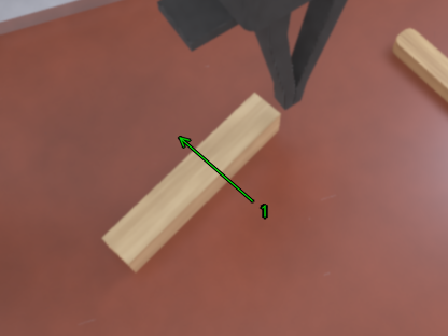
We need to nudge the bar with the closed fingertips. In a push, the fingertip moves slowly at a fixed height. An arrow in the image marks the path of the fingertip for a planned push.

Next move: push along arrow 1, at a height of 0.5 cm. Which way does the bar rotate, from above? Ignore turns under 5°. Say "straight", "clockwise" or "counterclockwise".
counterclockwise
